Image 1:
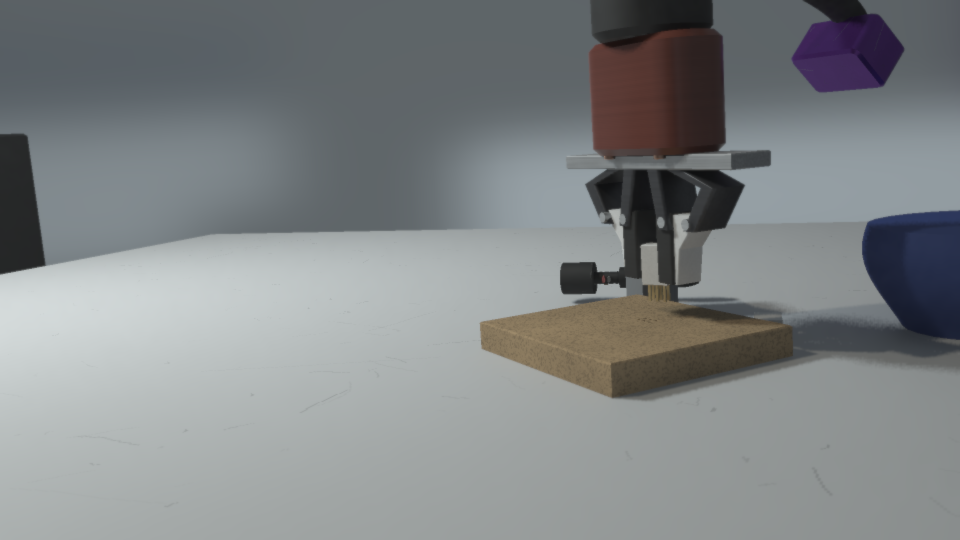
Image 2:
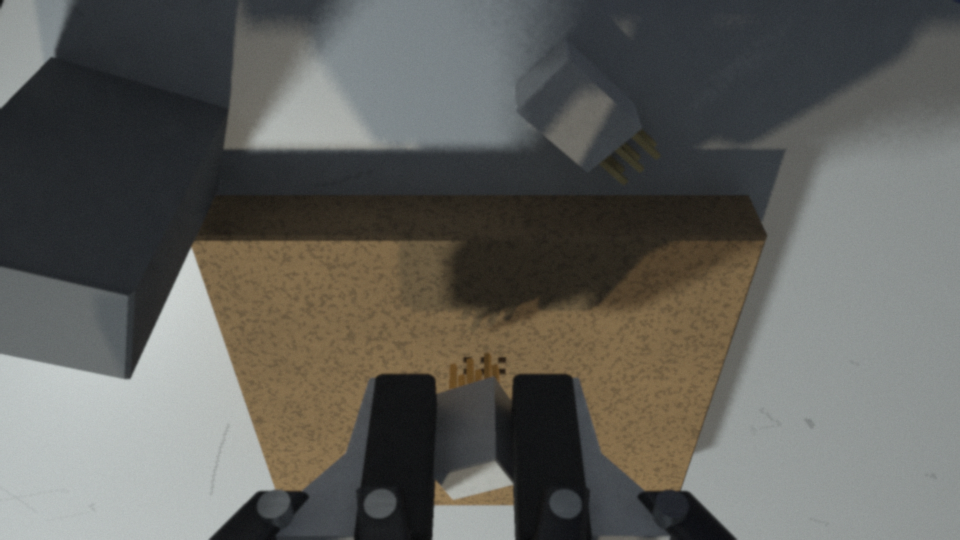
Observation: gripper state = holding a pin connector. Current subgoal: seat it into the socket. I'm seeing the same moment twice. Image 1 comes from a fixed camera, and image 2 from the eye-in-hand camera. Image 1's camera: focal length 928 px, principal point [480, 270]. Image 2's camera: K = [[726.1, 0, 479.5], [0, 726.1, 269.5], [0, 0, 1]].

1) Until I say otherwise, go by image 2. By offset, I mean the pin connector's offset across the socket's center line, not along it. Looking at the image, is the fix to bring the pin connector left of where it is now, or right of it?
The fix is to bring it right.

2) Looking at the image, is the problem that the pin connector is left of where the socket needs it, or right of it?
It's left of it.

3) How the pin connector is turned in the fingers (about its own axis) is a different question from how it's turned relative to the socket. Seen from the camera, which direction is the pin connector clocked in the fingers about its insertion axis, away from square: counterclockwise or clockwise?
counterclockwise

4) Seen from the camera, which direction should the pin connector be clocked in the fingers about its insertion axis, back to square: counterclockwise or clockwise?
clockwise

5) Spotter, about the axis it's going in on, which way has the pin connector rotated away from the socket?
Counterclockwise

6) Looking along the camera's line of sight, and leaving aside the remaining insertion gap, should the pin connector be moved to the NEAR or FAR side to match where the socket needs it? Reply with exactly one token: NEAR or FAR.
FAR

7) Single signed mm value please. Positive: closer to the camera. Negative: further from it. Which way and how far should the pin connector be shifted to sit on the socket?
-8.1
